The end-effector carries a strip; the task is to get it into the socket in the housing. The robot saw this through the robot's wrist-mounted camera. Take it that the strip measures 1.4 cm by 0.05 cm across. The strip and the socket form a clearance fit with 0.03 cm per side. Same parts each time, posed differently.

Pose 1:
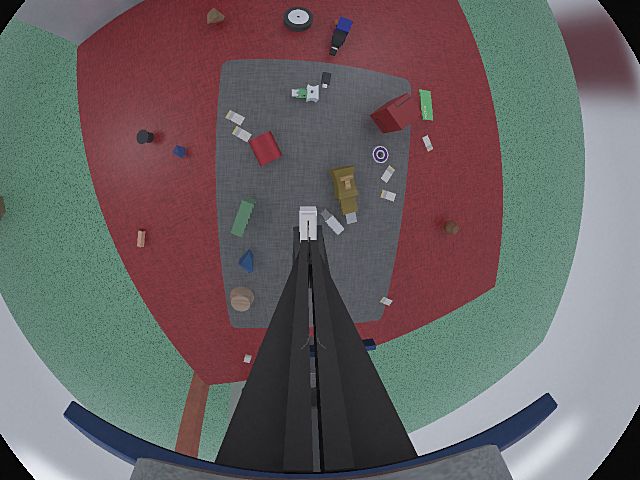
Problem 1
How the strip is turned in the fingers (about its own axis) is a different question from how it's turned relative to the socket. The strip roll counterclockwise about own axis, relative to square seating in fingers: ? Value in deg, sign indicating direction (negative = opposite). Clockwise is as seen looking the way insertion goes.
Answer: 0
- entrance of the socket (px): (308, 229)

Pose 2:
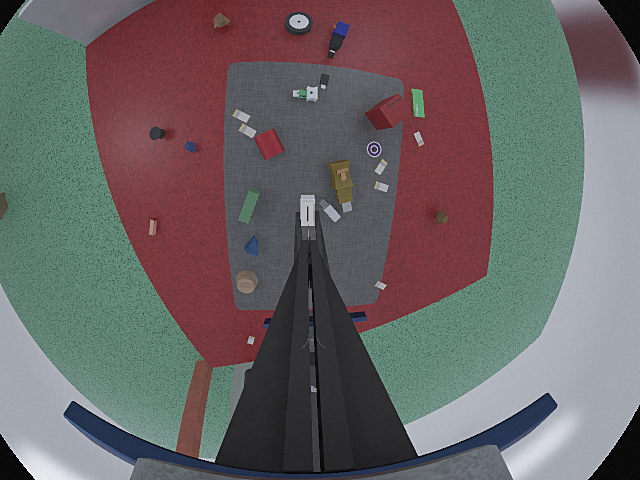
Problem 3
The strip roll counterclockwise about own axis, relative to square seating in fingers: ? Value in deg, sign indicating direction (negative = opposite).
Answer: 0
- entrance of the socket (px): (307, 214)

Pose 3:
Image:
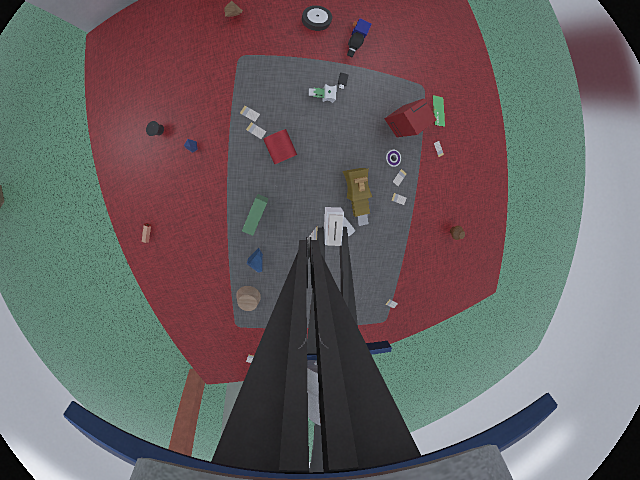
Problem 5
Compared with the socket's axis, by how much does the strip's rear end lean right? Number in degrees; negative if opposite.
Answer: -13
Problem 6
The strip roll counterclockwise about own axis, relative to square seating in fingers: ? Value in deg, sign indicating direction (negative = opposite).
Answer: 0
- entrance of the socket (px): (335, 231)

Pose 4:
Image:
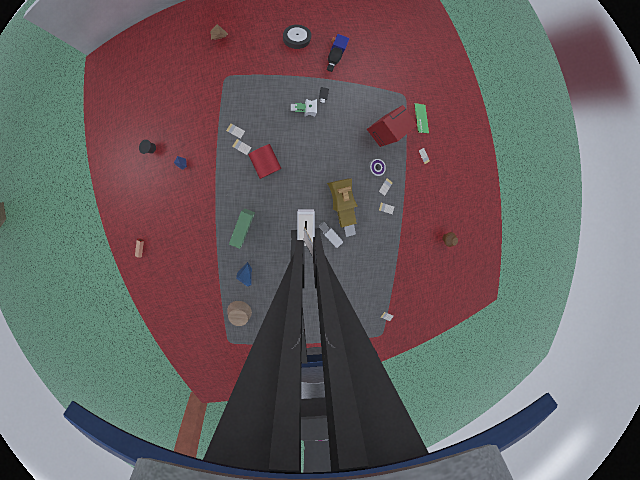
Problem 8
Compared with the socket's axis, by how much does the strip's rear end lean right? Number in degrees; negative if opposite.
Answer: 0
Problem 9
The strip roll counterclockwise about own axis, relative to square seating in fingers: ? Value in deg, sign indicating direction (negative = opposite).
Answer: 27
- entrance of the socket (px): (305, 230)

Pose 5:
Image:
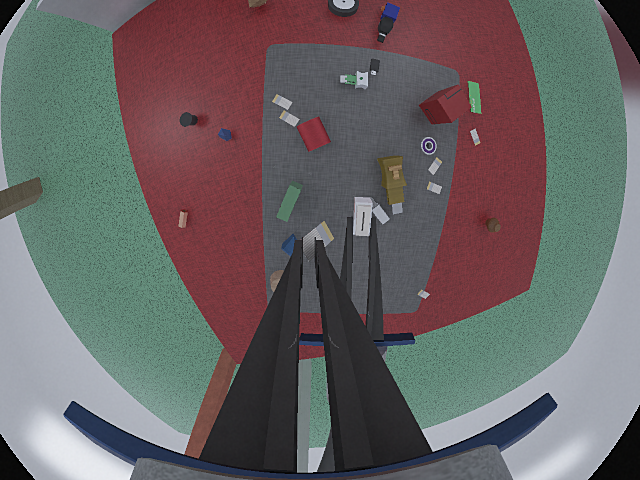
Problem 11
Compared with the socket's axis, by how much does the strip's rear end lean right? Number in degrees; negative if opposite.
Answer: -29
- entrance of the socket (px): (363, 221)

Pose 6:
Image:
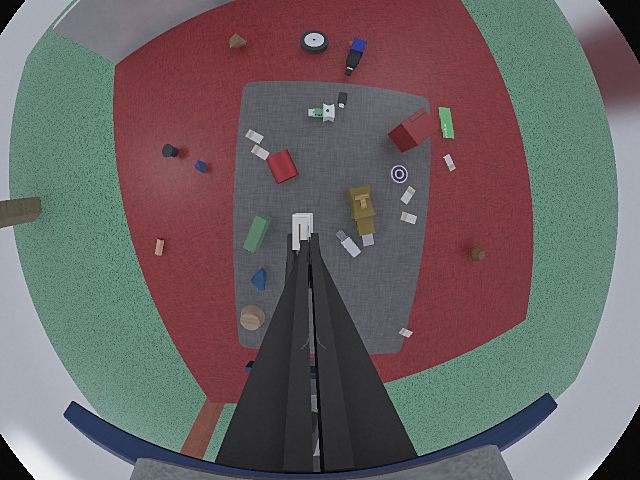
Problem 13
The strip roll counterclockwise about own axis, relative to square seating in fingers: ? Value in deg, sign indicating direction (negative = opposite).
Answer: 0
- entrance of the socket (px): (299, 234)

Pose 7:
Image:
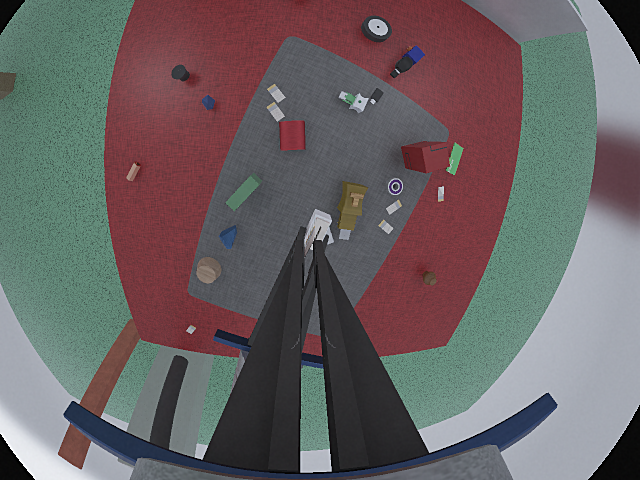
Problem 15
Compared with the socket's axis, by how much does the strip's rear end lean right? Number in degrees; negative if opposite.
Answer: -2
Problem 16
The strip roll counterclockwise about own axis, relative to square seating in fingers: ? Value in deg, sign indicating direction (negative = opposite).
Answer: -26
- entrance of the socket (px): (316, 235)

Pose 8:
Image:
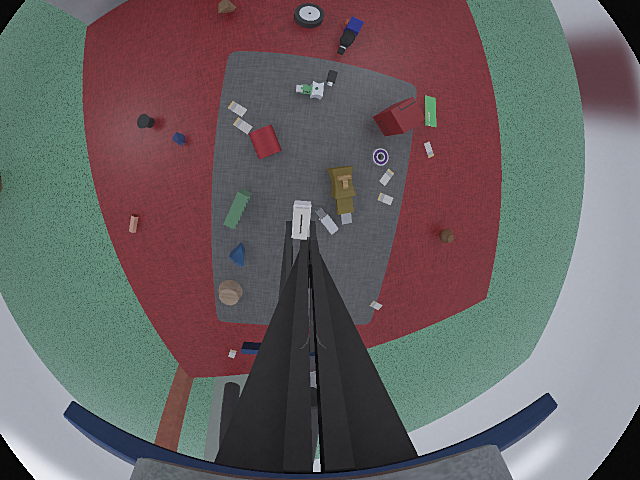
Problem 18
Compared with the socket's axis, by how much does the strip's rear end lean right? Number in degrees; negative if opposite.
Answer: -1
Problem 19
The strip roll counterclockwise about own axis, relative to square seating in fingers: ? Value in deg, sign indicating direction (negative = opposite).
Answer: 0
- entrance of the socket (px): (301, 224)
